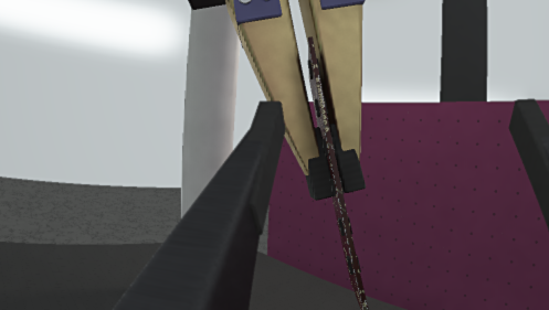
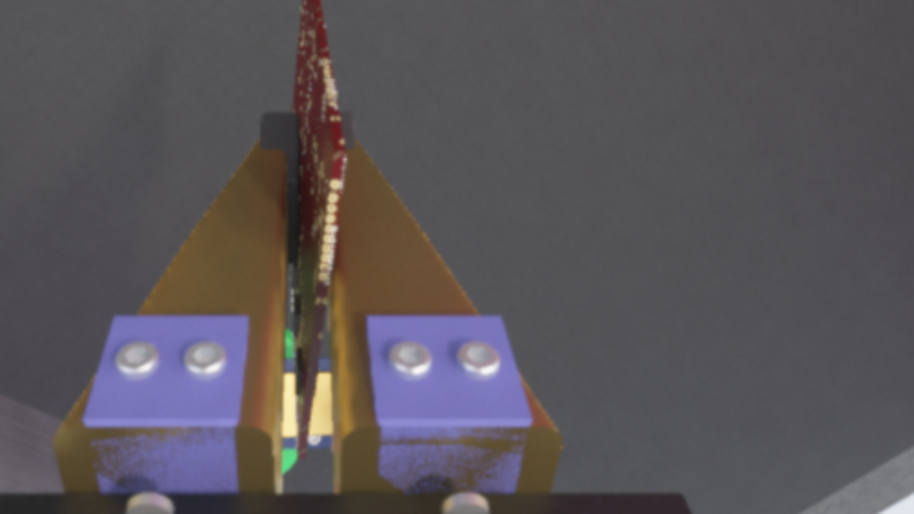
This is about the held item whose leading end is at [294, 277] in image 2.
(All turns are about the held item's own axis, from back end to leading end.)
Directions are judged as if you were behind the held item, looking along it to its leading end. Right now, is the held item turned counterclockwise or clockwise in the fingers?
Counterclockwise
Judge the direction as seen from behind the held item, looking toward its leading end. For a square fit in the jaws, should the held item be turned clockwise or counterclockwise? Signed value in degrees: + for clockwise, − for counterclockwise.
2
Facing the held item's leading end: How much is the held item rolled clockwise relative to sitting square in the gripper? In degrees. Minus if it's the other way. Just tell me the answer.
2
